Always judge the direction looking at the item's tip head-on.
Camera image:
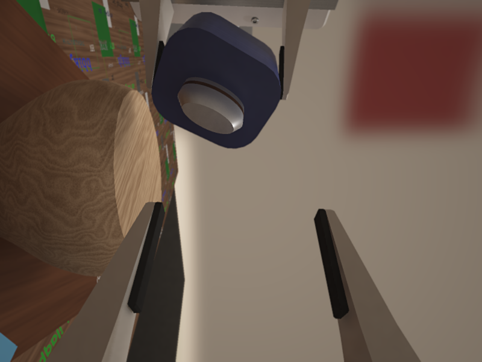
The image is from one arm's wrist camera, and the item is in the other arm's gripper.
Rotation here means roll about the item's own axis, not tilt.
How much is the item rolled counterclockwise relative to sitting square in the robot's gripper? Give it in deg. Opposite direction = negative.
-27
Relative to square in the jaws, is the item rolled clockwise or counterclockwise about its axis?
clockwise
